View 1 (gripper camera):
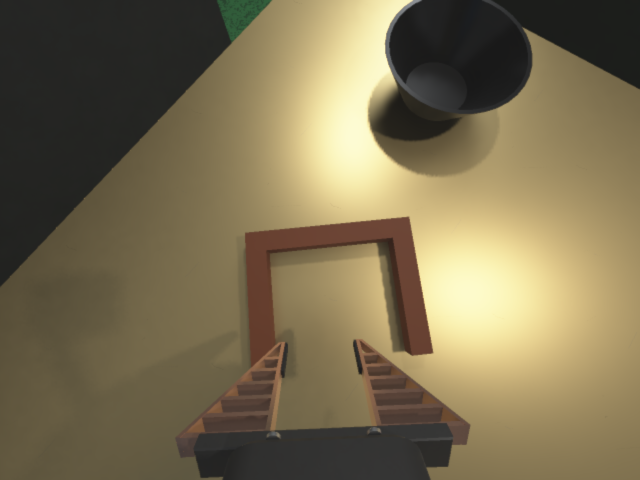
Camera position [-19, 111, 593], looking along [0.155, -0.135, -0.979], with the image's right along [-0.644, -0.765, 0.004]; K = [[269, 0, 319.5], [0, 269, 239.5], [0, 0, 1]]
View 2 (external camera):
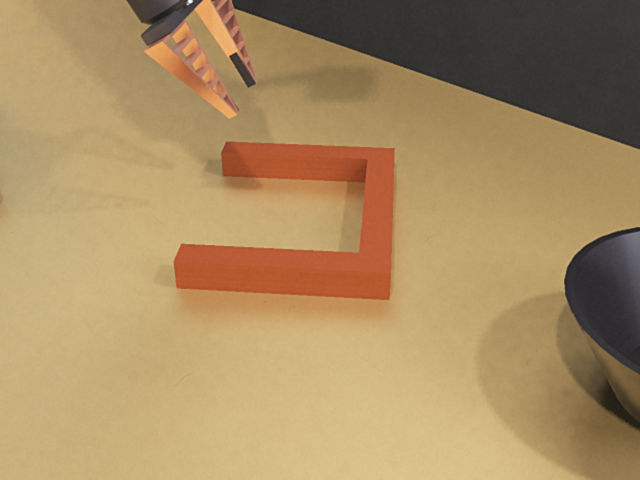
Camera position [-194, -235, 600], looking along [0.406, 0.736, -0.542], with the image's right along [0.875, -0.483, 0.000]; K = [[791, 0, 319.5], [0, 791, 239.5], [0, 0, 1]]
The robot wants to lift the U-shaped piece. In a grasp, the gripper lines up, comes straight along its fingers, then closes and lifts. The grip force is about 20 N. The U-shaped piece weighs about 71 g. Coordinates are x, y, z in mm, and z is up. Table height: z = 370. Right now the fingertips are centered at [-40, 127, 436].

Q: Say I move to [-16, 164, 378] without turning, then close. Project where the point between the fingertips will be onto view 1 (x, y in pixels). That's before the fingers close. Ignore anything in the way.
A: [262, 338]

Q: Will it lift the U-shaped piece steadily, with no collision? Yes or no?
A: Yes

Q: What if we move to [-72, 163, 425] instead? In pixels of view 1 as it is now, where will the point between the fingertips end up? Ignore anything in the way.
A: [307, 431]

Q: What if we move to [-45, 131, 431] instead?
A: [320, 355]

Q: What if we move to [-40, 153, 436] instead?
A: [283, 377]

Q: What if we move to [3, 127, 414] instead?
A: [278, 285]
